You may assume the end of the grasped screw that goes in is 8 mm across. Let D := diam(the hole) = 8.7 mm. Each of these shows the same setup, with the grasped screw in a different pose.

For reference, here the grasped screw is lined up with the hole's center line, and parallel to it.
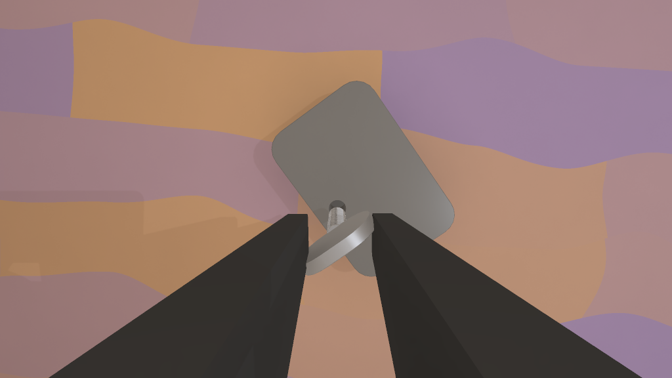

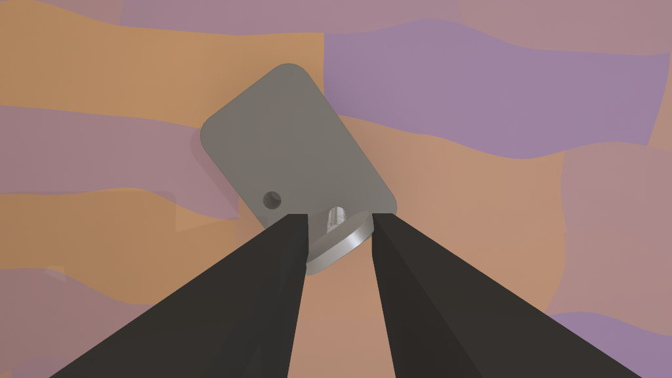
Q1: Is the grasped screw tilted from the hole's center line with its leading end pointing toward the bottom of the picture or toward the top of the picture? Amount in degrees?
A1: 0°
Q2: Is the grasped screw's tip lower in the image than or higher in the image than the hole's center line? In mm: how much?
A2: 6.1 mm lower
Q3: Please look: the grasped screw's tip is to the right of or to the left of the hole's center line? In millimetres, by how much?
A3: 30.9 mm right
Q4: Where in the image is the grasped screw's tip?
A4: (337, 214)
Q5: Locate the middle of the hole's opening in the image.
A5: (272, 200)
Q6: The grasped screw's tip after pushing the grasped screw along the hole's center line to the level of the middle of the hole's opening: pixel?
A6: (337, 213)
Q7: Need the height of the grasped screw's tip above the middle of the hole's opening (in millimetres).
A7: 2.9

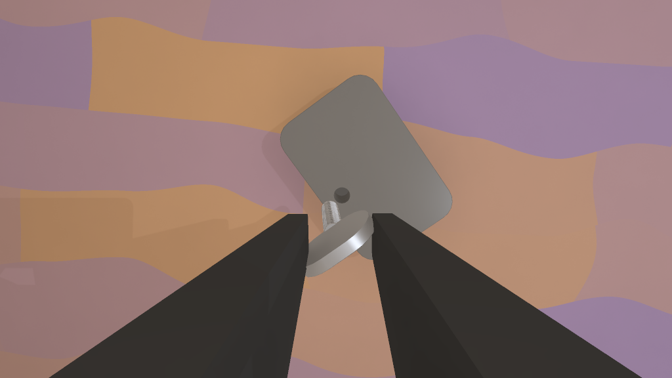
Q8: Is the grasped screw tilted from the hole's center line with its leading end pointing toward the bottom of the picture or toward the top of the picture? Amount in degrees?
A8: 5° up
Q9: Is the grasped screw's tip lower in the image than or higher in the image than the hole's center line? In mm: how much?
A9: 1.3 mm lower
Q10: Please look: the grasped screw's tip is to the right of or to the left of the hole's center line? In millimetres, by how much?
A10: 5.8 mm left
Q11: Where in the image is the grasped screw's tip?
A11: (329, 208)
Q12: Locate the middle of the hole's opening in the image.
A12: (341, 195)
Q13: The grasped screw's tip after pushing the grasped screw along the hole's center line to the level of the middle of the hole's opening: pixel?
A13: (331, 197)
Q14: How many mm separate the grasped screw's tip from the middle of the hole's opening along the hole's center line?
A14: Hard to tell when looking along the axis: roughly 21 to 42 mm. A look from the side would settle it.

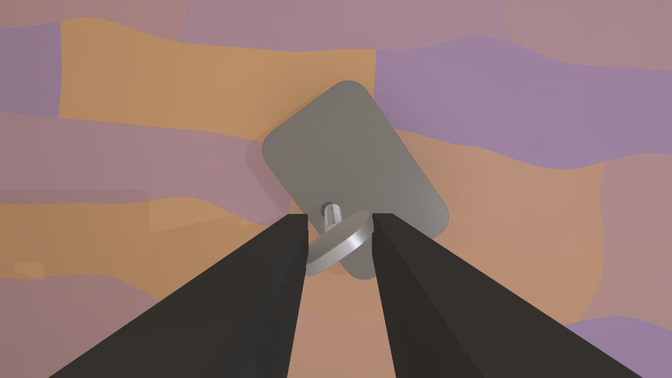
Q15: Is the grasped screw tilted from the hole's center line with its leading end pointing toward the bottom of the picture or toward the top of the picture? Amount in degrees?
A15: 2° up
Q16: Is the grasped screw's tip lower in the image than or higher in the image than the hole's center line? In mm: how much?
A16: 1.9 mm higher
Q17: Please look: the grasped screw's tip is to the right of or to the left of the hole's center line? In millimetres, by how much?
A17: 1.9 mm right
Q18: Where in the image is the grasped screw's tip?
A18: (332, 211)
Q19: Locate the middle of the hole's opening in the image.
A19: (329, 210)
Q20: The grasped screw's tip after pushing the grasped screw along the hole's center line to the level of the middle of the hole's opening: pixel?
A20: (333, 206)
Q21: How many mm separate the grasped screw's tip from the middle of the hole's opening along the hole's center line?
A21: Hard to tell when looking along the axis: roughly 5 to 25 mm. A look from the side would settle it.

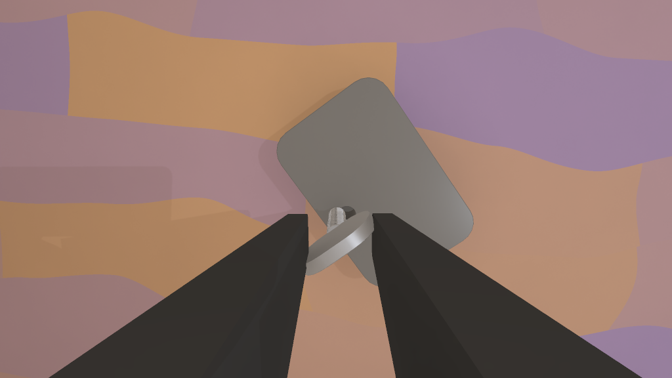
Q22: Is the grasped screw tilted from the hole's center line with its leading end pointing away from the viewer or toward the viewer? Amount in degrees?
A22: 2° away
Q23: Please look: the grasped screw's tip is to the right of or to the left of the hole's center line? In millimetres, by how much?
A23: 4.5 mm left
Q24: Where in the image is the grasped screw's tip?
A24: (337, 215)
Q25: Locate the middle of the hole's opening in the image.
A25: (346, 214)
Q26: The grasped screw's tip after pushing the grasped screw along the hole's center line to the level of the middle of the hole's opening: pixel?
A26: (337, 214)
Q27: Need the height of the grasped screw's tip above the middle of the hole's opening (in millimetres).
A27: 1.5

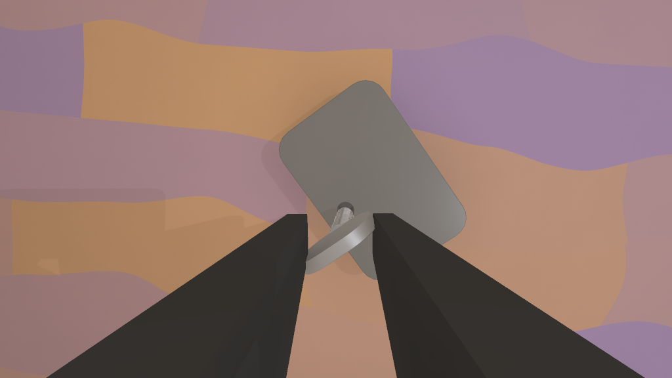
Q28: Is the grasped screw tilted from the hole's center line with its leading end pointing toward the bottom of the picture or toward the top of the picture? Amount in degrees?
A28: 0°
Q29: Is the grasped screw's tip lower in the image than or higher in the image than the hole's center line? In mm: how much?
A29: 0.1 mm higher
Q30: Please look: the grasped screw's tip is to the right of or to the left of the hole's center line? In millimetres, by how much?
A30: 0.0 mm
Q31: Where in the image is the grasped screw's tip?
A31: (345, 215)
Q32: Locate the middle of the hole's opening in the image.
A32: (345, 210)
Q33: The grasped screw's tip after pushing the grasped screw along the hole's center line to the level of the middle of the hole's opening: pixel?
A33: (345, 210)
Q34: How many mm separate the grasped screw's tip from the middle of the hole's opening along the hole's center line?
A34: Hard to tell when looking along the axis: roughly 5 to 25 mm. A look from the side would settle it.
